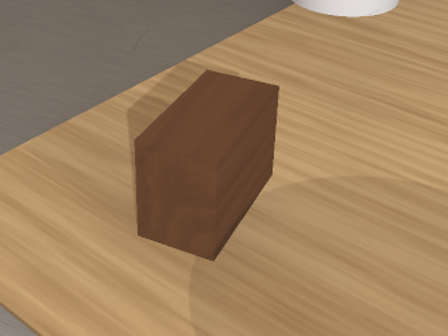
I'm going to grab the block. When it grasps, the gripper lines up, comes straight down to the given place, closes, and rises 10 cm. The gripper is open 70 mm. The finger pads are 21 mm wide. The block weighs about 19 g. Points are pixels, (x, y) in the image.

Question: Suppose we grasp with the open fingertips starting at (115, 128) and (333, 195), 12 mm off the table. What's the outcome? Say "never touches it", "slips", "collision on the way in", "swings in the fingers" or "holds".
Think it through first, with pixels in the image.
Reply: Way in: clear.
The fingers overlap it by 19 mm from their tips.
Width at the pads: 23 mm
Once gripped, the pads press on it head-on.
Weight: about 19 g
Center of mass: (210, 159), 5 mm horizontally from the middle of where it's gripped
The pads can hold that.
Answer: holds
